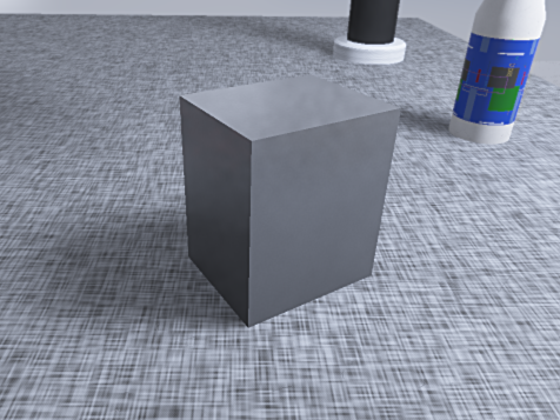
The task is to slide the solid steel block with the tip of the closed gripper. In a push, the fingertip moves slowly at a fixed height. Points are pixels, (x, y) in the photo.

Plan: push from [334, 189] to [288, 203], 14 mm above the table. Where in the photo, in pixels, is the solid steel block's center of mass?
[282, 191]

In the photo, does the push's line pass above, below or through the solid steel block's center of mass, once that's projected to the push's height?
Above it

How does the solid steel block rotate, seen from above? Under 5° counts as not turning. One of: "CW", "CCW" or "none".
CCW
